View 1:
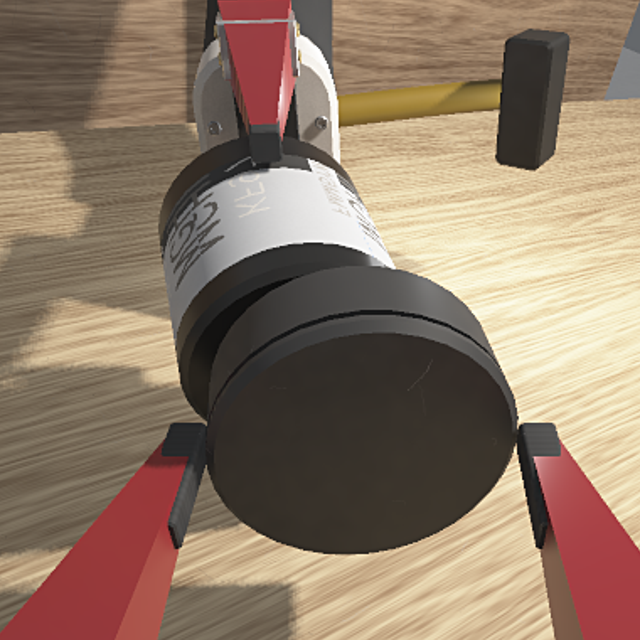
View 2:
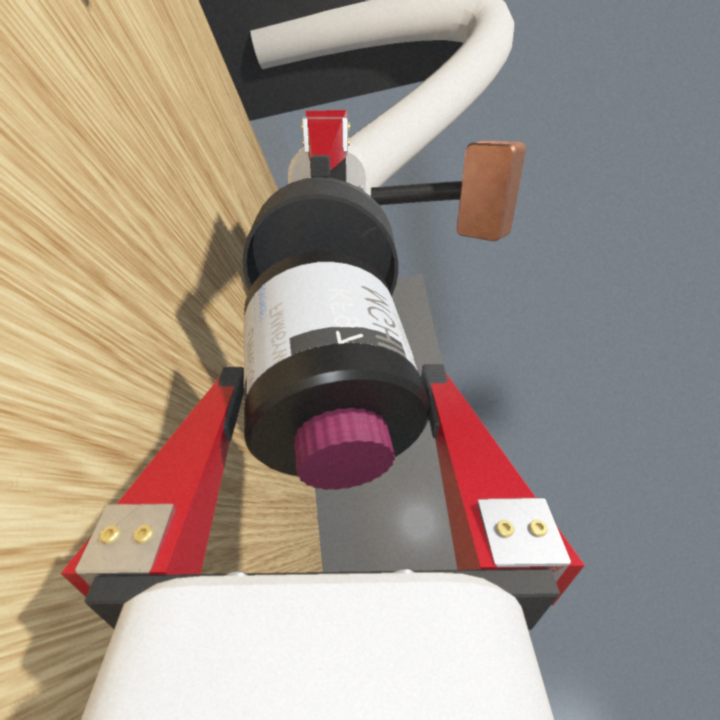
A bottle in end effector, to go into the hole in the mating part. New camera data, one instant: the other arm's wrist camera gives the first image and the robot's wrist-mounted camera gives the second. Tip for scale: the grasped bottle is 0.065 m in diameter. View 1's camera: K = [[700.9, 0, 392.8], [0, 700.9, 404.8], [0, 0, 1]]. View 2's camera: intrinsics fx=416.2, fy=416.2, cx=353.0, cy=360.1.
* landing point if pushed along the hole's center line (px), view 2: [320, 294]
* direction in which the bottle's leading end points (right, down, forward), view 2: [-0.17, -0.74, 0.65]
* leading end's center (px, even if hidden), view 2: [318, 310]
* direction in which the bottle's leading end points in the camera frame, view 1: [0.29, 0.72, -0.63]
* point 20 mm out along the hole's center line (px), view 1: [346, 347]
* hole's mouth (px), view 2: [321, 273]
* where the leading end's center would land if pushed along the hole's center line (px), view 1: [310, 400]
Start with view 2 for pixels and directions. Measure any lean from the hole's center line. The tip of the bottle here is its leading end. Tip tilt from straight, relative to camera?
7° toward the camera.
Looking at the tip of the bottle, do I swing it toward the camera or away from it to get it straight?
Away
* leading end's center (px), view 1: [307, 368]
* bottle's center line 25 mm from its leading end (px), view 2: [325, 350]
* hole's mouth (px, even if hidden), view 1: [355, 392]
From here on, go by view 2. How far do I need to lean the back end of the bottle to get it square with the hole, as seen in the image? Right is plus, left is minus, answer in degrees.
-10°
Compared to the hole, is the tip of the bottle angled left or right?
Left.
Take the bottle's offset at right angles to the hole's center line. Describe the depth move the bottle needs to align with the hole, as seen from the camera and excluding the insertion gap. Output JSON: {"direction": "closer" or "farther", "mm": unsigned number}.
{"direction": "closer", "mm": 11}
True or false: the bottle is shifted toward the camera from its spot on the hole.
False
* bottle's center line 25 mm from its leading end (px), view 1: [288, 307]
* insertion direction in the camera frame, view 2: [-0.01, -0.65, 0.76]
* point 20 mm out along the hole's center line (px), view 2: [318, 296]
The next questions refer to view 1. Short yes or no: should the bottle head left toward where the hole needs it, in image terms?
No
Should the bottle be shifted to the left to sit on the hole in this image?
No
